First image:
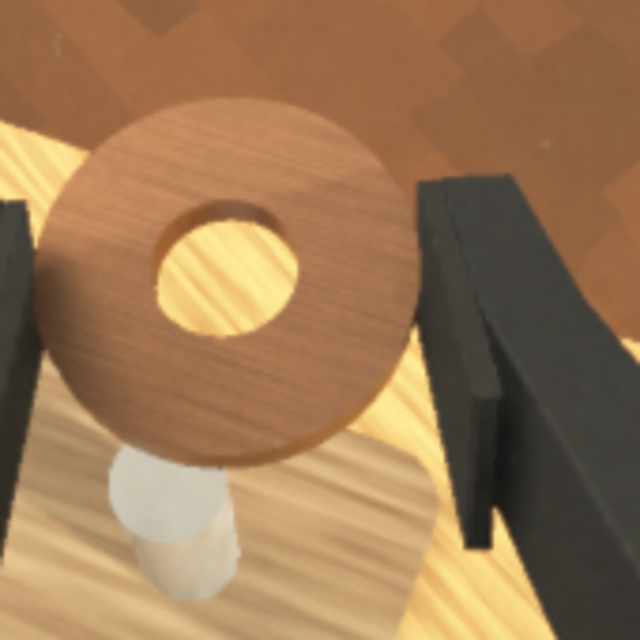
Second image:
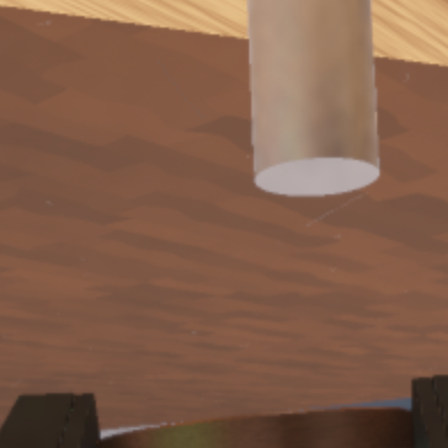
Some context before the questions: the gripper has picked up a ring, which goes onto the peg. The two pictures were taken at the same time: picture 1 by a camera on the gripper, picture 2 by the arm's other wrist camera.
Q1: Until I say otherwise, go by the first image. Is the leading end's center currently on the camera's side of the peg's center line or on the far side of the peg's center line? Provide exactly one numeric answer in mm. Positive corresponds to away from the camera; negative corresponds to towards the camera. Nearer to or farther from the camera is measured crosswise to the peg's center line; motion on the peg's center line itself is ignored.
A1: 11.7
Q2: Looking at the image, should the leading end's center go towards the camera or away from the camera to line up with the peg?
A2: towards
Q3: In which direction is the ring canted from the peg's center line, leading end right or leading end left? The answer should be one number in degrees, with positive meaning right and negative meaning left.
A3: 3.2
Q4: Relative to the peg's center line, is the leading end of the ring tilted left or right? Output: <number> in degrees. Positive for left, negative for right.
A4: -3.2
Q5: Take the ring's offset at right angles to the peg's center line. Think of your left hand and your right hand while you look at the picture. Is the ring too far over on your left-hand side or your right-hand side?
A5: It's too far over on the right-hand side.
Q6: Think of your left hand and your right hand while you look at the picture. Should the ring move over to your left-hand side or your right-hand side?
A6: It should move over to the left-hand side.
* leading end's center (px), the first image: (228, 286)
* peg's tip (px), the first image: (167, 483)
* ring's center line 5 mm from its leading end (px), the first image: (223, 266)
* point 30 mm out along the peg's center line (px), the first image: (141, 404)
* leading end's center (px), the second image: (253, 427)
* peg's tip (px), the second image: (316, 177)
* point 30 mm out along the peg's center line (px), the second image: (329, 445)
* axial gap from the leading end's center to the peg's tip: 26.7 mm
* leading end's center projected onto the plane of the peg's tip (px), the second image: (244, 213)
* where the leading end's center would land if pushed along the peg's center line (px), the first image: (237, 372)
